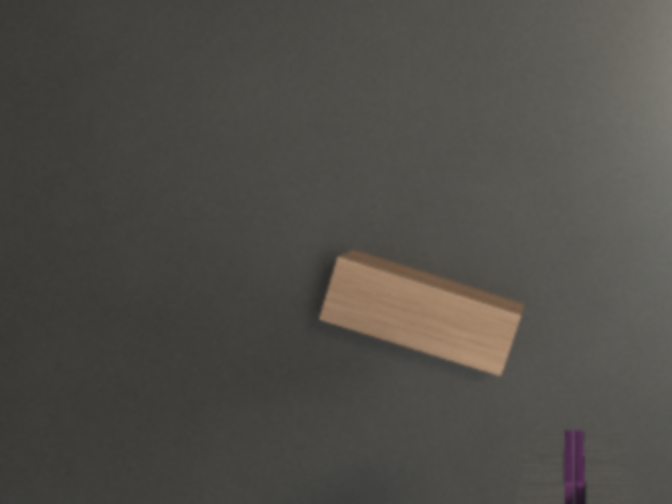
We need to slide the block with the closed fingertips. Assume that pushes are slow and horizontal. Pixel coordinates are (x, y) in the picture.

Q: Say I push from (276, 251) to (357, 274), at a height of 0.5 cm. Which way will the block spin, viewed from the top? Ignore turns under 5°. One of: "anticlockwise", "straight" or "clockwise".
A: straight
